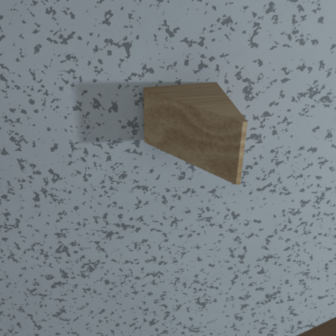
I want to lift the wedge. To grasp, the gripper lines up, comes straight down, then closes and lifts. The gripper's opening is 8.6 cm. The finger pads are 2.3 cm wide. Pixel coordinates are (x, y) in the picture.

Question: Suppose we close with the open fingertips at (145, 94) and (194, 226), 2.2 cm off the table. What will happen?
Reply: A finger catches its edge, and pushes it aside.
